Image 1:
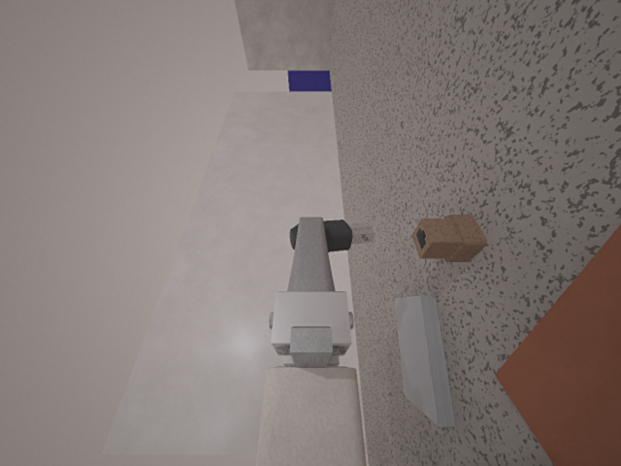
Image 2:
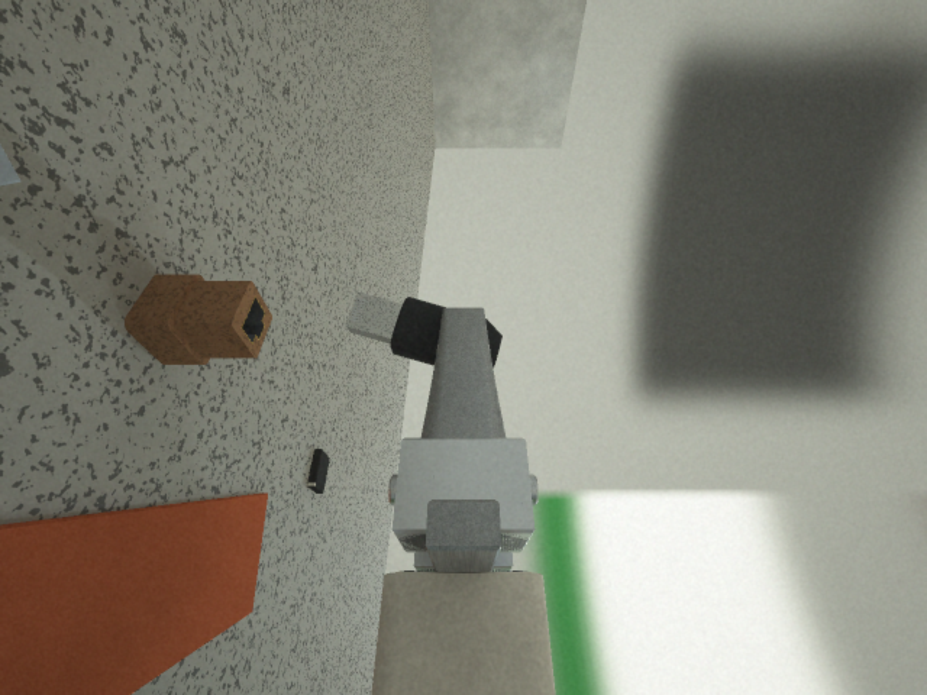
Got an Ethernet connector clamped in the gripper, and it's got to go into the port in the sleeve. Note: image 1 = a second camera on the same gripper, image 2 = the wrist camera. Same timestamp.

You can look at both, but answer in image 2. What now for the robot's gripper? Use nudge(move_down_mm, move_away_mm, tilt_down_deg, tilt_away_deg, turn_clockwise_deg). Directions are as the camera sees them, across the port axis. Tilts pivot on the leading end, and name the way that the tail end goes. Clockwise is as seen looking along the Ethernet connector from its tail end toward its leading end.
nudge(2.4, -3.2, -16, 2, 21)
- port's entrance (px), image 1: (421, 238)
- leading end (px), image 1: (369, 232)
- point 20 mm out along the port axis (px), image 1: (386, 238)
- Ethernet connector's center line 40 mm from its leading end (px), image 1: (303, 238)
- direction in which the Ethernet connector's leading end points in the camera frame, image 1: [0.96, -0.09, 0.26]
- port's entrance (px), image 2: (253, 320)
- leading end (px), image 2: (353, 312)
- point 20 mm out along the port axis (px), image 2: (319, 320)
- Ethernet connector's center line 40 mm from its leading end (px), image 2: (476, 347)
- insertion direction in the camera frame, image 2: [-1.00, 0.00, 0.00]
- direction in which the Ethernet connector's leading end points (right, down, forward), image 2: [-0.96, -0.27, 0.01]
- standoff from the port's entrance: 2.96 cm
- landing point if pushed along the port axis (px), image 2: (258, 312)
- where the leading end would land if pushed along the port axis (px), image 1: (419, 232)
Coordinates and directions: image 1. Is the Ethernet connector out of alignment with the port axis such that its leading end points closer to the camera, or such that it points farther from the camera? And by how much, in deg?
farther, 15.2°
